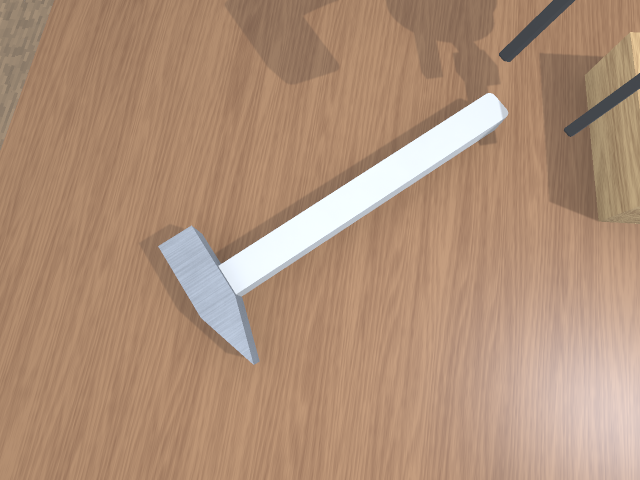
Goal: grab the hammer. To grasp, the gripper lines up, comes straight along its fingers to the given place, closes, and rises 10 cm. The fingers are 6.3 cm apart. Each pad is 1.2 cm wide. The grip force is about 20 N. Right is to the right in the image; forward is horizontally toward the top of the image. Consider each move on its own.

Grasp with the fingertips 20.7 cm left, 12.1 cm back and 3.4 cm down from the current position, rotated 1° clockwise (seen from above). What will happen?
It's held firmly, and lifts cleanly.

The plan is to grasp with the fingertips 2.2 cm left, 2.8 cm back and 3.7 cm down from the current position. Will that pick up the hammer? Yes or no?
No

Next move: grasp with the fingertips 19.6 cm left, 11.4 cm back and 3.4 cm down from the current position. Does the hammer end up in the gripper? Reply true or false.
true
